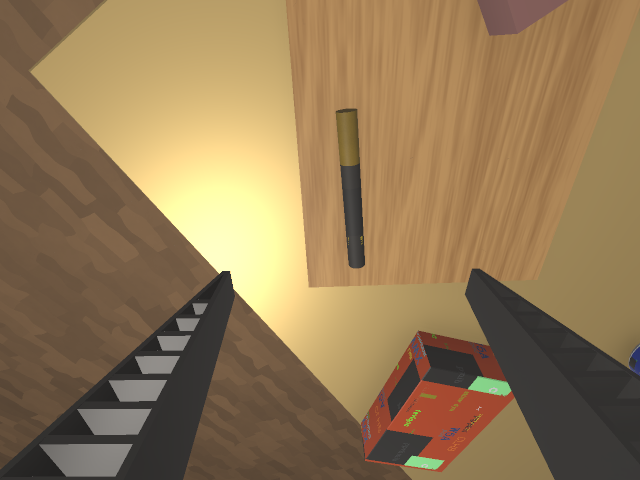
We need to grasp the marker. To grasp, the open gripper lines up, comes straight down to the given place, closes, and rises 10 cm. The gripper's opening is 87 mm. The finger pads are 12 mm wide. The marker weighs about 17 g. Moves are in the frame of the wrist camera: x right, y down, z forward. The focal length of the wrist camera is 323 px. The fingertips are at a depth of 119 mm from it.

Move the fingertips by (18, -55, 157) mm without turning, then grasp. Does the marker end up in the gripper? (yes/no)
yes

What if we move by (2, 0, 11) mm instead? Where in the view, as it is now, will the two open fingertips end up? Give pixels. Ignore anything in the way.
(244, 280) and (460, 278)

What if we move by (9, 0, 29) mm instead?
(269, 275) and (459, 273)

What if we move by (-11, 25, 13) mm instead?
(214, 339) and (426, 337)
